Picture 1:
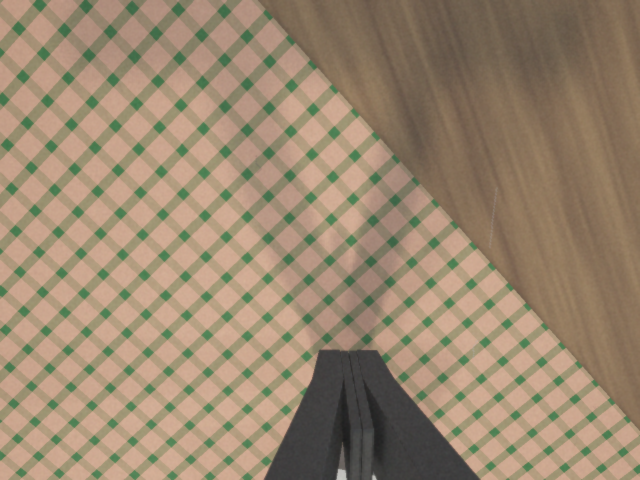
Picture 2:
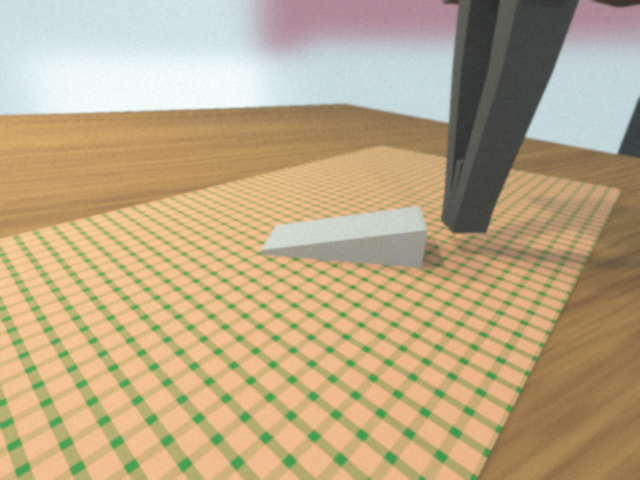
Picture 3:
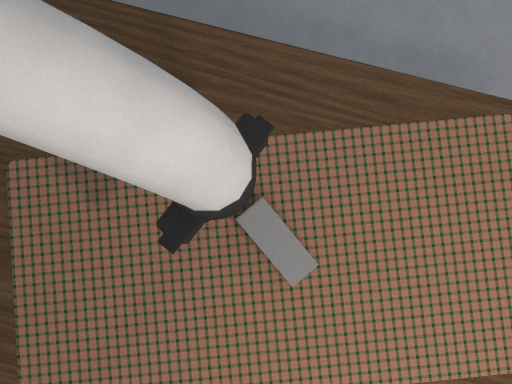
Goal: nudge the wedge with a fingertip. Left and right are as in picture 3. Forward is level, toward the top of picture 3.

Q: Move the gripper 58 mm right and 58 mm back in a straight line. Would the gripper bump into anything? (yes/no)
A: yes
